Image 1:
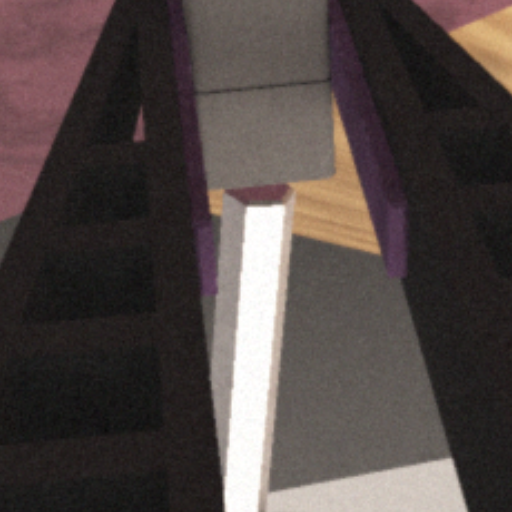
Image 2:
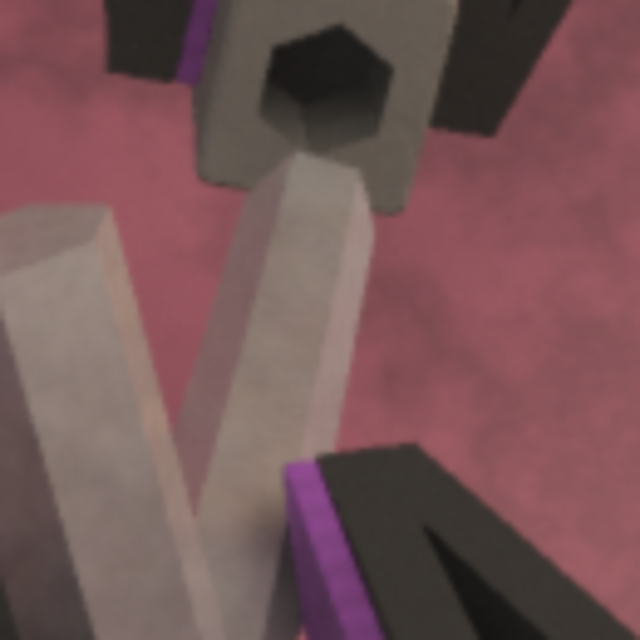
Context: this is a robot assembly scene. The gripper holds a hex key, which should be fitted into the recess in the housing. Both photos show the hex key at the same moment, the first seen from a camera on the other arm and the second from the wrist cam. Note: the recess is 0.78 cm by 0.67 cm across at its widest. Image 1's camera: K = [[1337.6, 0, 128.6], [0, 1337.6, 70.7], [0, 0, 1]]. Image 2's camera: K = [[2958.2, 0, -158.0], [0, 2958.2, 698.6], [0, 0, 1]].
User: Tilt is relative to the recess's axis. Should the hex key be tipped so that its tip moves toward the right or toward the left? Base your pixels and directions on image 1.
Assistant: Its tip should move toward the left.

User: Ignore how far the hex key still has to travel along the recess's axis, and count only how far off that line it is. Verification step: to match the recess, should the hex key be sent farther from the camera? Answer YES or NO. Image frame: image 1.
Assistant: NO
